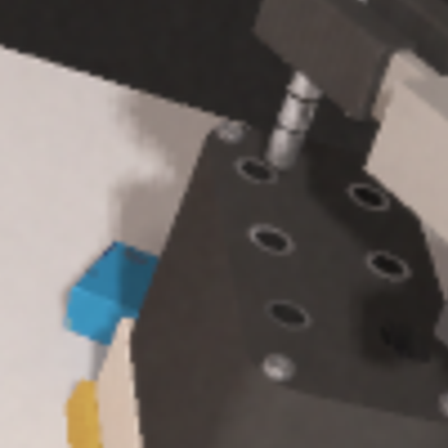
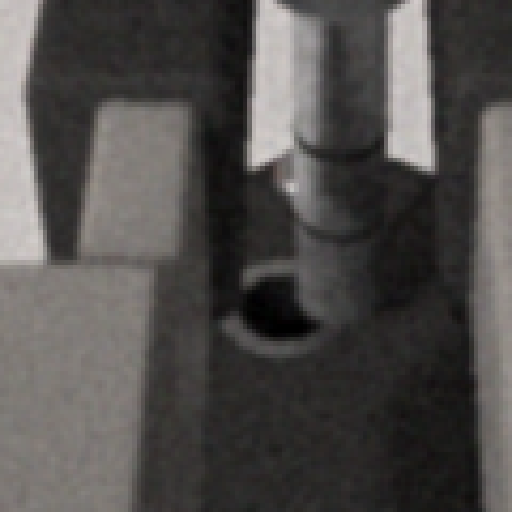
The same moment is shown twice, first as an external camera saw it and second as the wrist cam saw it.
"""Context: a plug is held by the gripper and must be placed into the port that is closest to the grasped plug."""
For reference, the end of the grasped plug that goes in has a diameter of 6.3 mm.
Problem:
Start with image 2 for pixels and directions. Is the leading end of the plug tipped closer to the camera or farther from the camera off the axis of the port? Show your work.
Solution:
If it were straight, the plug would be seen about 40° from end-on
It's seen about 43° from end-on
Its back end leans 43 - 40 = 3° farther from the camera, so its leading end points closer to the camera
Answer: Closer
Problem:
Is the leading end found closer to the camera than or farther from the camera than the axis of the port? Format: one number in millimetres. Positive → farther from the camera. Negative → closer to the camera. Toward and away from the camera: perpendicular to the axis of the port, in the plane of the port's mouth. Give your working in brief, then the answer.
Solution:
Image 2: leading end at (341, 300), port at (282, 308)
Image 1: leading end at (278, 164), port at (256, 171)
Let g be the gap along the axis, d the offset away from image 2's camera, and s the offset to the right in image 2
s ≈ 4.2 mm
In image 2 it looks 0.4 mm out along the axis: 0.64 g + 0.76 d - 0.02 s = 0.4
In image 1 it looks 3.7 mm across the axis (right is positive): -0.75 d + 0.66 s = 3.7
Solving: g = 2.2 mm, d = -1.2 mm
Answer: -1.2
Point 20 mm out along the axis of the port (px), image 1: (288, 90)
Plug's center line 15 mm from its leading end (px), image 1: (301, 102)
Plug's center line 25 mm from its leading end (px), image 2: (341, 32)
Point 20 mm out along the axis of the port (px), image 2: (277, 113)
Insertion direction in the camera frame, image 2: [0.00, 0.81, 0.59]
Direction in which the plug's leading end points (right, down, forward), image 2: [0.00, 0.83, 0.55]
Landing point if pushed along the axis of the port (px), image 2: (341, 319)
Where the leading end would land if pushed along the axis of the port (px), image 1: (275, 172)
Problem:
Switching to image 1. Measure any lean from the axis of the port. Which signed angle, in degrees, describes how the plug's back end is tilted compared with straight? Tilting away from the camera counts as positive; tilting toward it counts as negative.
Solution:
+2°
